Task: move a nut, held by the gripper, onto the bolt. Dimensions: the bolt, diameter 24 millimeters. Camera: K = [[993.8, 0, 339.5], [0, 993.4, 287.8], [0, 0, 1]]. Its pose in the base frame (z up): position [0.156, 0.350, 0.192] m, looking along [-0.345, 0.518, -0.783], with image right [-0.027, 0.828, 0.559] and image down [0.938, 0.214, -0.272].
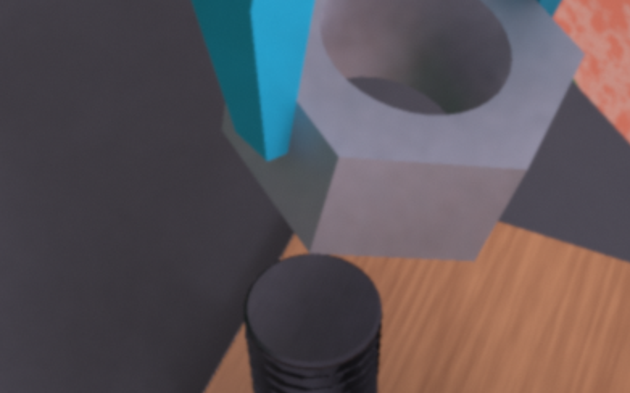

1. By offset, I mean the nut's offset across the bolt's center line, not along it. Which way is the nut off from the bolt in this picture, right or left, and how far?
Right, 10.0 mm

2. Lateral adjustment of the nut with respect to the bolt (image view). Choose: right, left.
Left

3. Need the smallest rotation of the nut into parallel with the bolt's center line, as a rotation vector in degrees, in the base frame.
[10, -5, 0]

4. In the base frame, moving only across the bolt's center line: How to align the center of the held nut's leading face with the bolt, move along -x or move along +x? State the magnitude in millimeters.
4.3 mm +x

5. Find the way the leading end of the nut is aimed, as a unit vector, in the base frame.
[0.19, 0.39, -0.90]

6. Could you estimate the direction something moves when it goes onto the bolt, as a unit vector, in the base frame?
[0.26, 0.54, -0.80]

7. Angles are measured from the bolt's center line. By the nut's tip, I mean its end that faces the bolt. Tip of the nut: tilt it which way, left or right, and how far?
11° to the right

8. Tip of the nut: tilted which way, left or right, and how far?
11° to the left

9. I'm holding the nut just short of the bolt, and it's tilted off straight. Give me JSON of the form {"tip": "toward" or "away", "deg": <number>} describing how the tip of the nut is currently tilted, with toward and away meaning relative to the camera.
{"tip": "away", "deg": 4}

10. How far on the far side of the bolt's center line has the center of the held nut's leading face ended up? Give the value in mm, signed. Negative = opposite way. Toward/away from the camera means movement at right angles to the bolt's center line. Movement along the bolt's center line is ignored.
4.3

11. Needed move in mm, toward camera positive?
4.3 mm

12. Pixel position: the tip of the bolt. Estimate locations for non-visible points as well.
[312, 305]

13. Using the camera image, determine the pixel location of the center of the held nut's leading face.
[380, 142]

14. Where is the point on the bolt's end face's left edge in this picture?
[247, 305]

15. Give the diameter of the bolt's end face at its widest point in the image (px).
131

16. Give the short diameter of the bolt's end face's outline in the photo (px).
107

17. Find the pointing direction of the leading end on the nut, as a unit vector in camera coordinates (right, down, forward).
[-0.19, 0.50, 0.84]

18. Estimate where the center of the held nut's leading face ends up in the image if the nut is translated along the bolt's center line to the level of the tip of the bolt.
[372, 285]
